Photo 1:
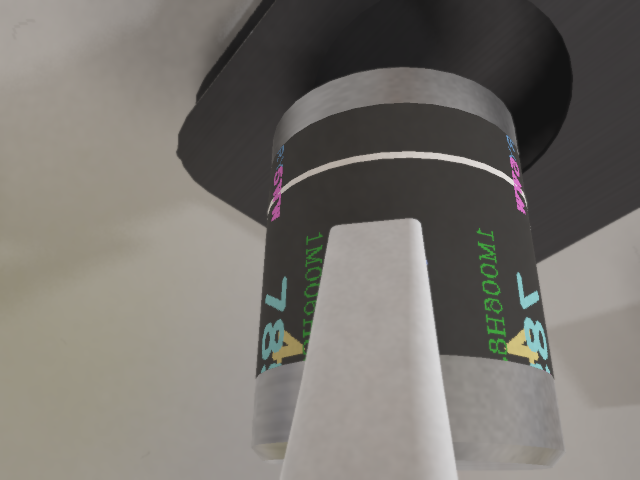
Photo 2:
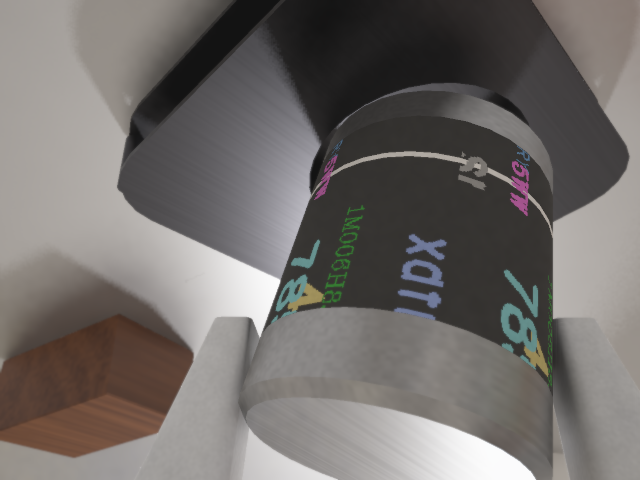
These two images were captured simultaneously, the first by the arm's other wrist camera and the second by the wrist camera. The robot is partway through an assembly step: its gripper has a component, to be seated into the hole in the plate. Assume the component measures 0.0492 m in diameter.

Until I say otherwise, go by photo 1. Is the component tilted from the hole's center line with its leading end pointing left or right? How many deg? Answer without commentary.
Right, 1.0°
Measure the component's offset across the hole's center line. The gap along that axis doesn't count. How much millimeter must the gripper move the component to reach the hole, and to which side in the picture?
10.5 mm to the right
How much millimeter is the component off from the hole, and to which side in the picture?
10.5 mm to the left
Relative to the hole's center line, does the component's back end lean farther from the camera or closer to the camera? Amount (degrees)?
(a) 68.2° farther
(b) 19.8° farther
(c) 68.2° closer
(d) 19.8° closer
b
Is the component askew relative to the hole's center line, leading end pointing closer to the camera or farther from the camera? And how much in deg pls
Closer, 19.8°
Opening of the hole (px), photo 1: (437, 112)
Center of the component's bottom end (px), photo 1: (390, 143)
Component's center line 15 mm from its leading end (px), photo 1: (392, 205)
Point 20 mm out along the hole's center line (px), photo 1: (445, 168)
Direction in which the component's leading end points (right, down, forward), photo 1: [0.02, -0.91, 0.42]
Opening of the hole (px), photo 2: (419, 175)
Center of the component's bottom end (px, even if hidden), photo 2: (433, 176)
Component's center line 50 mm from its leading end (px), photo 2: (396, 383)
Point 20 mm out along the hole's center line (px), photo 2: (436, 238)
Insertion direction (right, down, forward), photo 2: [-0.09, -0.80, 0.60]
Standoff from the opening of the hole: 10.2 mm
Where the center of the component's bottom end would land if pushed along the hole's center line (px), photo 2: (424, 144)
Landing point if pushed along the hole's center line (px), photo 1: (389, 116)
